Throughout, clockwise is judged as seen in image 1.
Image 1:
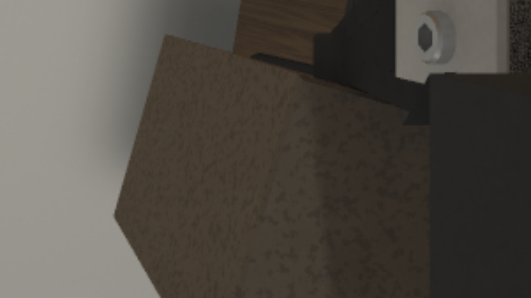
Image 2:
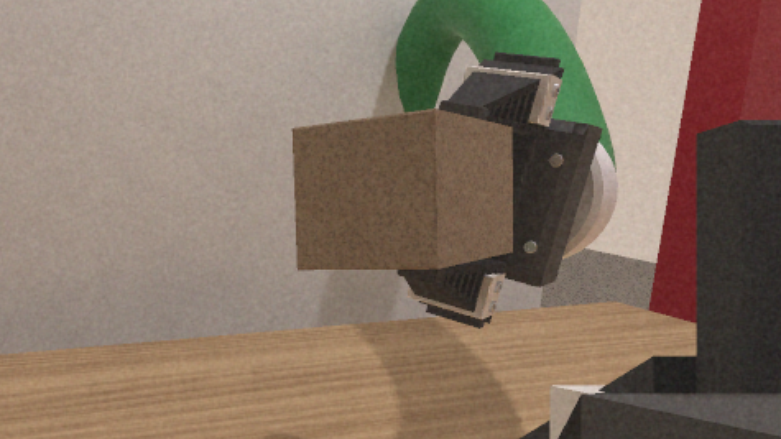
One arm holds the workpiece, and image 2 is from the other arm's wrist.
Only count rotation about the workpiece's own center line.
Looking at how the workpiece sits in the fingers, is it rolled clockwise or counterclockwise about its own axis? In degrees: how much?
clockwise, 16°
